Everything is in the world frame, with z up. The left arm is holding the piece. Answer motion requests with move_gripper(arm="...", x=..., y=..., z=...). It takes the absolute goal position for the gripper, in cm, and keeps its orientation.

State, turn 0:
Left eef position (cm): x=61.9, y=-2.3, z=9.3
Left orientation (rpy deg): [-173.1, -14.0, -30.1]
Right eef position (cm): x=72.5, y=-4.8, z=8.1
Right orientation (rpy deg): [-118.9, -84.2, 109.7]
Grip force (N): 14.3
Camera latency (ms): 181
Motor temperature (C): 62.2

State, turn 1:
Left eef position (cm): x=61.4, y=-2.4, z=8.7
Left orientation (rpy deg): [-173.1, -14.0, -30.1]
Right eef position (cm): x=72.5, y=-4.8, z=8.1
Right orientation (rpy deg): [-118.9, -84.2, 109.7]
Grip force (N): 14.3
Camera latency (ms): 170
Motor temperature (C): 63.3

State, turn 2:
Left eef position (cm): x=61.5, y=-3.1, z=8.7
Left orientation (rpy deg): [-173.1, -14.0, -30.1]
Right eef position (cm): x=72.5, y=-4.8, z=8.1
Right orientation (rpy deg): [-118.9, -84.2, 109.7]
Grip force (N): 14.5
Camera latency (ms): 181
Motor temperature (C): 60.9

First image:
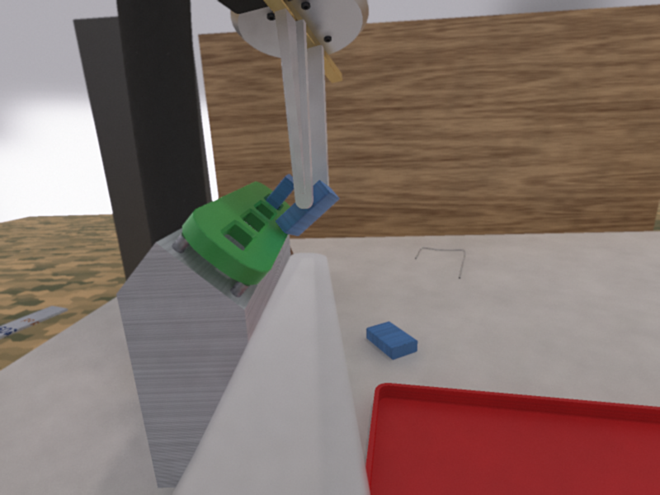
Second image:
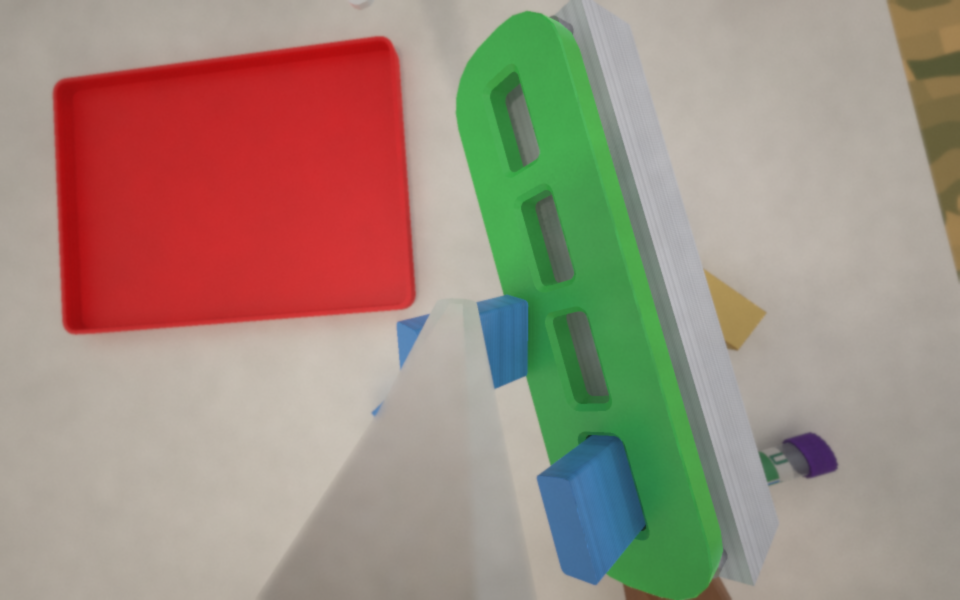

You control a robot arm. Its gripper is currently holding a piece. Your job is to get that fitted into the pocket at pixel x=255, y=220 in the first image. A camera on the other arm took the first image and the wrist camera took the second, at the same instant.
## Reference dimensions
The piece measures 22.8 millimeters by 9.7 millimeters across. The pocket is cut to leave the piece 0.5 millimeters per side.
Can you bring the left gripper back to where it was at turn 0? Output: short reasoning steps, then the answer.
Now at x=61.5, y=-3.1, z=8.7
Move by x=0.4, y=0.8, z=0.6
x: 61.5 + 0.4 = 61.9
y: -3.1 + 0.8 = -2.3
z: 8.7 + 0.6 = 9.3
Answer: move_gripper(arm="left", x=61.9, y=-2.3, z=9.3)
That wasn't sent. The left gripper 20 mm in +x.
move_gripper(arm="left", x=63.5, y=-3.1, z=8.7)
